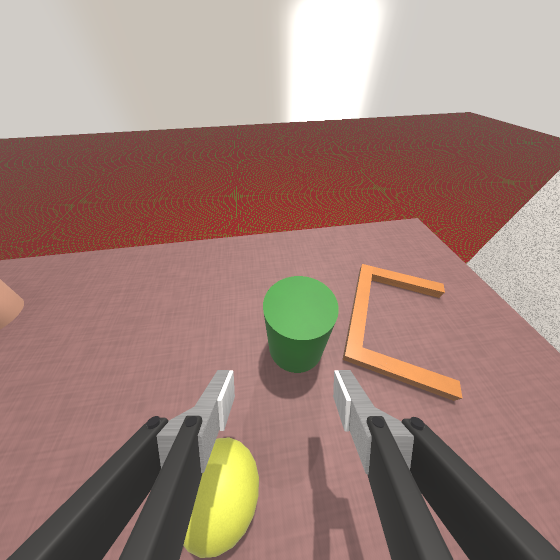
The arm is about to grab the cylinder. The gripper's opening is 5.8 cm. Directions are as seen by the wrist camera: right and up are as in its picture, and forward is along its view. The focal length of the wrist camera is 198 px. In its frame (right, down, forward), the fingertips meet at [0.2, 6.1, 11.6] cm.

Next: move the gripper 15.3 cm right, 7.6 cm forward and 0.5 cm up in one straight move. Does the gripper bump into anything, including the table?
No.
